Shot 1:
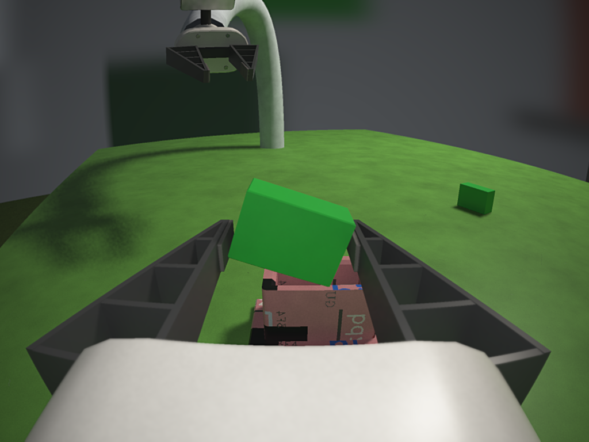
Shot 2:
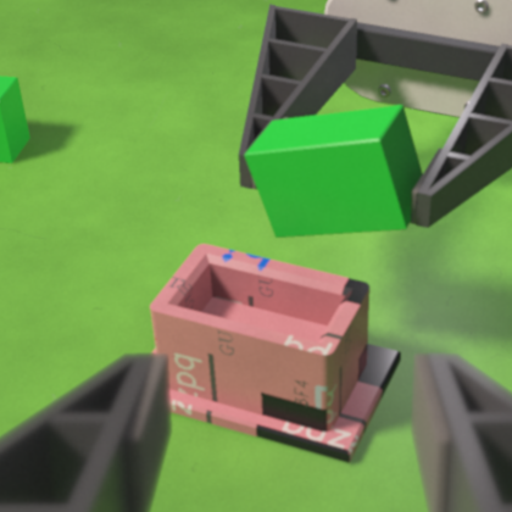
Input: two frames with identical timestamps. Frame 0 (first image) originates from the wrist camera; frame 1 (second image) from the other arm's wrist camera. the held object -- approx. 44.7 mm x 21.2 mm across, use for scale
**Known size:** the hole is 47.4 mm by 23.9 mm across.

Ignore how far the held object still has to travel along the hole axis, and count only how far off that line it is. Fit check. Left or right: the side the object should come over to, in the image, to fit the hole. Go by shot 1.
Right

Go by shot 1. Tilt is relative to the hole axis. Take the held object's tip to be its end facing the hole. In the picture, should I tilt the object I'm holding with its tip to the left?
No

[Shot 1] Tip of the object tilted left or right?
Left

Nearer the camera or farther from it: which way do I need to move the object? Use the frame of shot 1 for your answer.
Farther from it.
